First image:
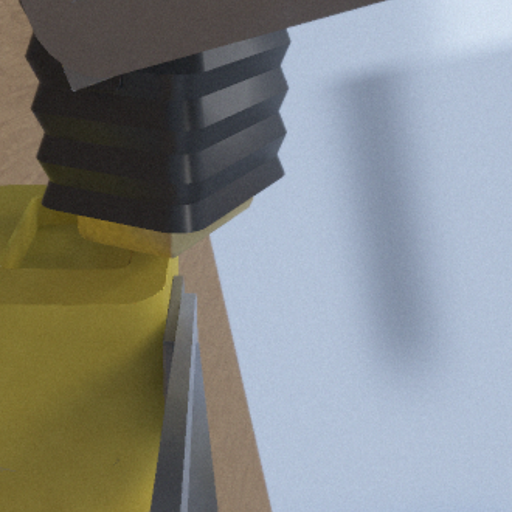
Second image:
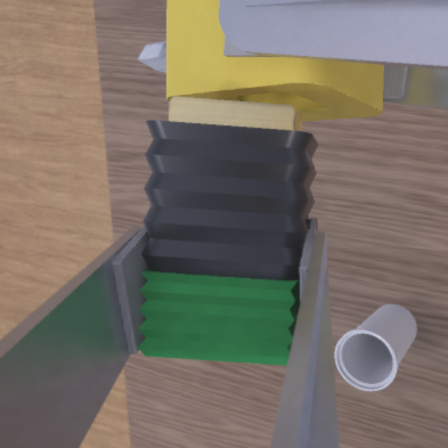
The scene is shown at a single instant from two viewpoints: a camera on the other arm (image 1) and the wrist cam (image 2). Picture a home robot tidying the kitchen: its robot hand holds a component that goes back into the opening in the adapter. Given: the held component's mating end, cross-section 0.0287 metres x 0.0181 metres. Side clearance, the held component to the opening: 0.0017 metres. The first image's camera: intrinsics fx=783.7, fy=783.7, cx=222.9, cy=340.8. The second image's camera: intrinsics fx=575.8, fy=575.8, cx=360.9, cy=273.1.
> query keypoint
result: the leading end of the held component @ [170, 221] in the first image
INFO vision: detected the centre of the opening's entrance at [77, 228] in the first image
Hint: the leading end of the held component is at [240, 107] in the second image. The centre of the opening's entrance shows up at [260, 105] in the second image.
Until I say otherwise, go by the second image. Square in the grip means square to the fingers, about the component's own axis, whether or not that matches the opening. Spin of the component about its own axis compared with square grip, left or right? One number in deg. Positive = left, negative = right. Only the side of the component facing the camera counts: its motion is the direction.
0.0

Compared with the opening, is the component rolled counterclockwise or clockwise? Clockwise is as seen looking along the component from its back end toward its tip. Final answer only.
clockwise

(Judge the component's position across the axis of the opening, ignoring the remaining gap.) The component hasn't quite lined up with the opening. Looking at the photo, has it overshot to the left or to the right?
It has overshot to the left.

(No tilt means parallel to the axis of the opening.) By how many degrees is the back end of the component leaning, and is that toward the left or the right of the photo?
2.1°, toward the left.

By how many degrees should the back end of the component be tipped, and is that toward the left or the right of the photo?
2.1°, toward the right.

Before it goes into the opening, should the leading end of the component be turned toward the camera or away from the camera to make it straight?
away

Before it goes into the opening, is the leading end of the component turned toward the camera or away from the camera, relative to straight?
toward

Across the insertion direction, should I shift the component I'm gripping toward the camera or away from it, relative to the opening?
I should shift it away from the camera.

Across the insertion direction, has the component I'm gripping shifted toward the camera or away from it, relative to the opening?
It has shifted toward the camera.
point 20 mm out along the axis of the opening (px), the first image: [66, 118]
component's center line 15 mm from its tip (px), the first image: [168, 134]
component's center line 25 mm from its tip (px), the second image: [235, 211]
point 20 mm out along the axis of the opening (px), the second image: [259, 179]
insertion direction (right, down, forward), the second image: [0.03, -1.00, -0.08]
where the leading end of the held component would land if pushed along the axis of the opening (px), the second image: [240, 88]
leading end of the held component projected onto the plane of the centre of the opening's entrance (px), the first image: [171, 246]

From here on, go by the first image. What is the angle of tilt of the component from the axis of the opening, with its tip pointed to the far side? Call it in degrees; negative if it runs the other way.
-2.9
